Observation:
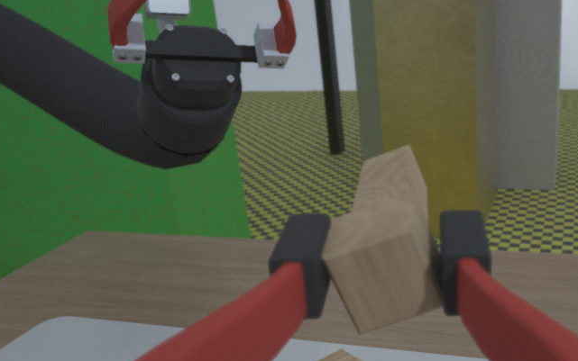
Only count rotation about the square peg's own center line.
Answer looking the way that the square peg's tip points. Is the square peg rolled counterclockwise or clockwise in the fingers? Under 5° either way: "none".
Counterclockwise
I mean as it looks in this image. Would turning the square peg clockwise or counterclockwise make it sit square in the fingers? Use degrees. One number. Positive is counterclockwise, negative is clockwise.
-20
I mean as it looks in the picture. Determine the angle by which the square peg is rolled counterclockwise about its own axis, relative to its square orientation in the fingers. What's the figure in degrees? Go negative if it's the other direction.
20
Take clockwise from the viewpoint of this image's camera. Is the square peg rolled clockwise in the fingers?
No
